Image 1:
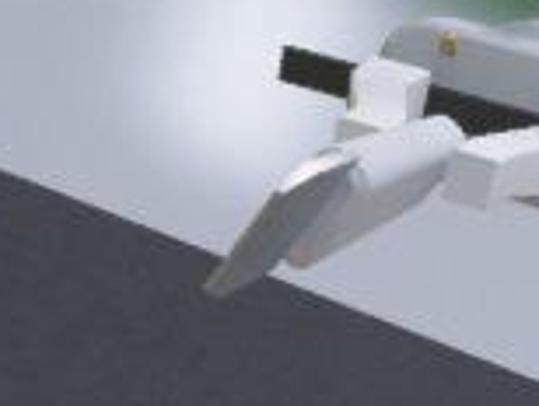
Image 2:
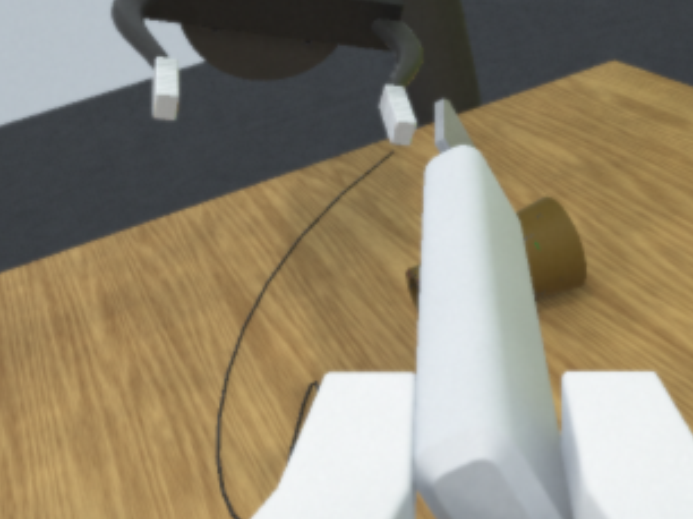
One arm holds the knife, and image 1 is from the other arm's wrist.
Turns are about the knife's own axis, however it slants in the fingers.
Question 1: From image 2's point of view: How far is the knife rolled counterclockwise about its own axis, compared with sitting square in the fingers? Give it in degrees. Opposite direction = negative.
28

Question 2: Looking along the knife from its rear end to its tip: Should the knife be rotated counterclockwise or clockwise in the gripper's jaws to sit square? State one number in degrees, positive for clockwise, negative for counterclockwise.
28

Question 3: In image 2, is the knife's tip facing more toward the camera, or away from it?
away

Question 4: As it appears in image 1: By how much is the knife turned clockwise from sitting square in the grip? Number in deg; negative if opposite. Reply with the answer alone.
28
